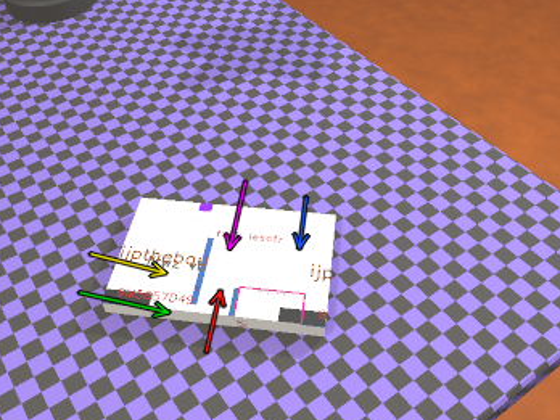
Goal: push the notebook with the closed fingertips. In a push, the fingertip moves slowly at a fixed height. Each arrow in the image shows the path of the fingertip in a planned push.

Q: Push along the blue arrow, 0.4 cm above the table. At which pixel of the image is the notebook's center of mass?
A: (225, 261)

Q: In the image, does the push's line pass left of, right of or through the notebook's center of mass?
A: Right of it

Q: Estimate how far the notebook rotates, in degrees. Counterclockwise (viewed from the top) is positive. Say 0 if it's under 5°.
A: -20
